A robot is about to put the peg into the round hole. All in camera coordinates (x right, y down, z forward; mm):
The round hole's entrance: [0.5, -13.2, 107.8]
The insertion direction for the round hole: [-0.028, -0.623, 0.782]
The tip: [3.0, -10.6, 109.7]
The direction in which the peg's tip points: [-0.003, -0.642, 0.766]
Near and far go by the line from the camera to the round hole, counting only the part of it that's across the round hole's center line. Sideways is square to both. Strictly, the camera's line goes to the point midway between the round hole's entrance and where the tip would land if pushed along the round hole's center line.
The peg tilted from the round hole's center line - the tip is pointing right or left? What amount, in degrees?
Right, 2 degrees
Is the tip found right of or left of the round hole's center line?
Right
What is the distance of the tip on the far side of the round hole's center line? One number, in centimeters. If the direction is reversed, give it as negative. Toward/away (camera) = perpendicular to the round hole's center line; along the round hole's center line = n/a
0.35
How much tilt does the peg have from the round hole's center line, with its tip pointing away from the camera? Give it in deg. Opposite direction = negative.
-1
